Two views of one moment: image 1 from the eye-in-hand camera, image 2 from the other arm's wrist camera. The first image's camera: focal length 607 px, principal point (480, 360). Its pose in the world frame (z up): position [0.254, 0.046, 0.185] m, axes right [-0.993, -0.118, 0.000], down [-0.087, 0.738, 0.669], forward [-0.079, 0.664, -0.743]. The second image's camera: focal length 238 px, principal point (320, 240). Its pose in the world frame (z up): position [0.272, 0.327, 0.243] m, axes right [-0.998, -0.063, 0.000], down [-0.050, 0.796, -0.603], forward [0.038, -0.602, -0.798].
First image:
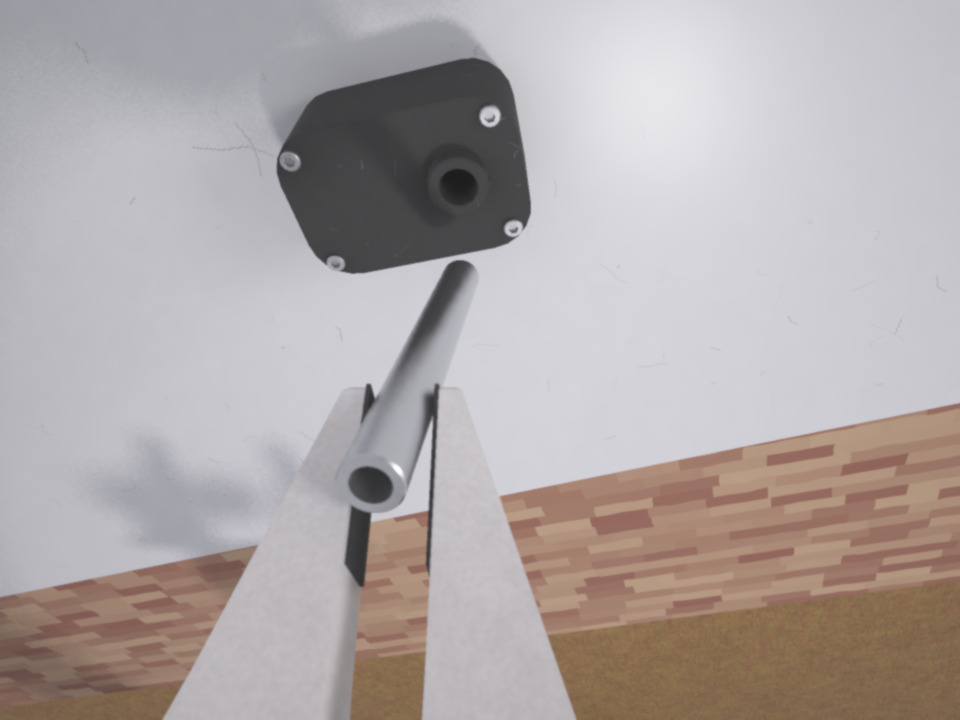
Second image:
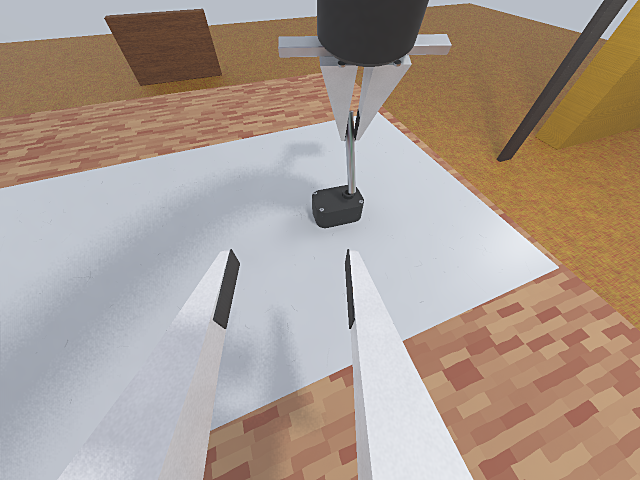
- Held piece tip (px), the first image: (460, 277)
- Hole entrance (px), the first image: (458, 188)
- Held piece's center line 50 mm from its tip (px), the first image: (418, 374)
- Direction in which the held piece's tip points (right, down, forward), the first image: [0.11, -0.43, 0.90]
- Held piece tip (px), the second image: (352, 191)
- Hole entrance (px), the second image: (348, 192)
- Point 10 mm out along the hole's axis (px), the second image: (349, 185)
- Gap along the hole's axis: 14 mm
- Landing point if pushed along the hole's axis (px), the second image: (350, 201)
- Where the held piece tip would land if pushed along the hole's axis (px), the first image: (462, 245)
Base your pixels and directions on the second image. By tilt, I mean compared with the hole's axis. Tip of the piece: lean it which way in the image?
Left
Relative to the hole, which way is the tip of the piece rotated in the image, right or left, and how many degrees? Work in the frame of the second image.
Right, 9.4 degrees
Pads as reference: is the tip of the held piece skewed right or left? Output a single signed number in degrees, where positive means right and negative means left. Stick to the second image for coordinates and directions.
6.1
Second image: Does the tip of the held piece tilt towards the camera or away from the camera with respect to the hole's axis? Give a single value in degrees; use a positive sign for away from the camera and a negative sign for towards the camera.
-14.7
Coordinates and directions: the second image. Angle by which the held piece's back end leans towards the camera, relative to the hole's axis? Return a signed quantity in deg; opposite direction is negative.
-14.7
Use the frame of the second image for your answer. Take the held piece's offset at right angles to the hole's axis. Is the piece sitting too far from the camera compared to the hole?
No
